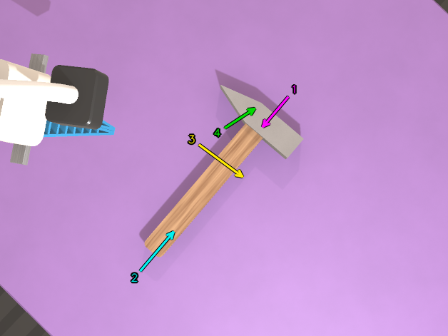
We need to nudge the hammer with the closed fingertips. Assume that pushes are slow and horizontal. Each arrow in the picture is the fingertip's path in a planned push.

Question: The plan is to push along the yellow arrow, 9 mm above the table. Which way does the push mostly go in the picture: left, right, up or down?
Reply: right

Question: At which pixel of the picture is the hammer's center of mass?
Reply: [258, 130]

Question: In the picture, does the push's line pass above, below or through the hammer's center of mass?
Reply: Below it

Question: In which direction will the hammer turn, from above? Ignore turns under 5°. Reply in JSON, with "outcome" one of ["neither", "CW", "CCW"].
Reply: {"outcome": "CCW"}
